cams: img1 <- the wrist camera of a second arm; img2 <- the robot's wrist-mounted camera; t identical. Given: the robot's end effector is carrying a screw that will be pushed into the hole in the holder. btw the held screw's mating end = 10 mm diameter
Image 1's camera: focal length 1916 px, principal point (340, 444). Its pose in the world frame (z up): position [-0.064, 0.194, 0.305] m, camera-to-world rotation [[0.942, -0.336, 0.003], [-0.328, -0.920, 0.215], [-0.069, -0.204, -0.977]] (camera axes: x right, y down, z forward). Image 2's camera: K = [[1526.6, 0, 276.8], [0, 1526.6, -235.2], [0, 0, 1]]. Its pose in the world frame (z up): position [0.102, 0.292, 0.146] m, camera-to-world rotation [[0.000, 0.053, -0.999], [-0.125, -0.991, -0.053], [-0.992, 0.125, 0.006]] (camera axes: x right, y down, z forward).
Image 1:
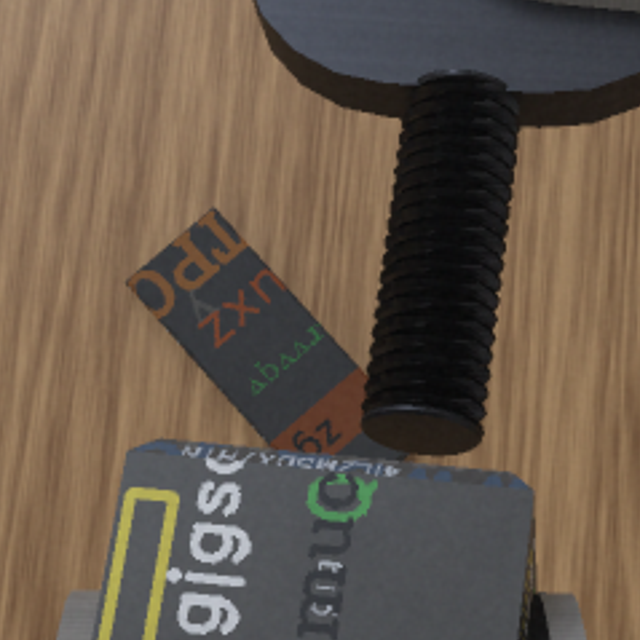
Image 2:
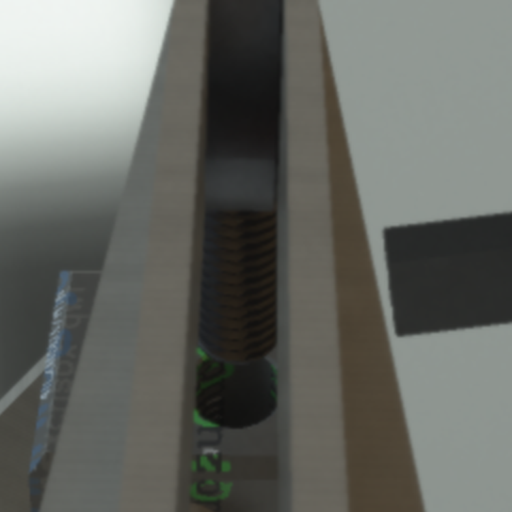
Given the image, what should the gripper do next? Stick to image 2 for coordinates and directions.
It's lined up and straight, so slide it straight in.
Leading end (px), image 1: (420, 435)
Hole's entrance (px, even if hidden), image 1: (406, 546)
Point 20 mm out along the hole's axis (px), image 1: (437, 308)
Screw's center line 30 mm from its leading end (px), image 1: (464, 99)
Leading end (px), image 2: (236, 328)
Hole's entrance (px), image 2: (235, 386)
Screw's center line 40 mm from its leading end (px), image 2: (245, 32)
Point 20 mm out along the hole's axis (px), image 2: (238, 255)
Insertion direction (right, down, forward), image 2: [-0.03, 0.87, 0.49]
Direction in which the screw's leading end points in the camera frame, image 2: [-0.03, 0.87, 0.49]
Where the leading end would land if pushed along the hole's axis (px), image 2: (235, 386)
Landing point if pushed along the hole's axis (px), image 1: (405, 545)
